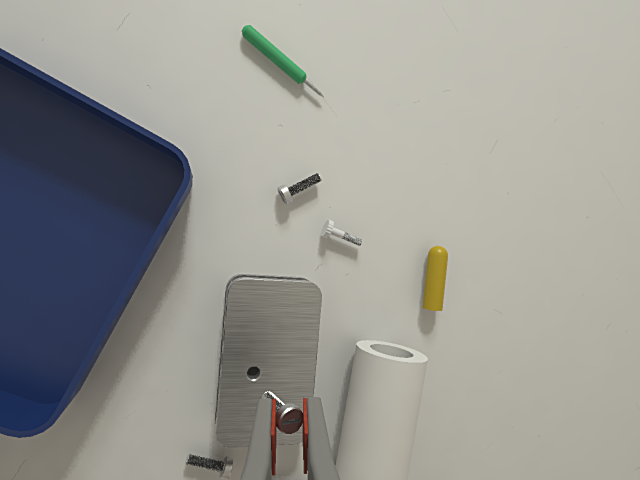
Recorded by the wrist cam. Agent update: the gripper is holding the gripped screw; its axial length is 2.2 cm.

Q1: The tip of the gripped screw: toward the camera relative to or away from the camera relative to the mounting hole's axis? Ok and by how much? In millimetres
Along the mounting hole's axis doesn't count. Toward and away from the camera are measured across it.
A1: Toward, 2 mm

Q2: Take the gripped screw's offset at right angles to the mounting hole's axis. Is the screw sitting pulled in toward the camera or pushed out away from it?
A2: Pulled in toward the camera, 2 mm.

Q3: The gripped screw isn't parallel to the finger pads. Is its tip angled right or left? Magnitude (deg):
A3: Left, 25 degrees

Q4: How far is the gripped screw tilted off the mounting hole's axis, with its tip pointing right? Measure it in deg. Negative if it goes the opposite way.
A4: -13
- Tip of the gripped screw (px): [267, 397]
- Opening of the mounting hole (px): [253, 373]
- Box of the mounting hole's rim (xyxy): [247, 366, 260, 379]
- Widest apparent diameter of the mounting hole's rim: 14 px
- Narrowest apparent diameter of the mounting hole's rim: 12 px
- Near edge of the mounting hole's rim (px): [251, 367]
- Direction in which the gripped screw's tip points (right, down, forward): [-0.49, -0.03, 0.87]
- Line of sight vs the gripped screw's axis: 31 degrees
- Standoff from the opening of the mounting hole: 33 mm
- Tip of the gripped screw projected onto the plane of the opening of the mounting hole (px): [257, 367]
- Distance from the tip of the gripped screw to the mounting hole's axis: 3 mm
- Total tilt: 14 degrees
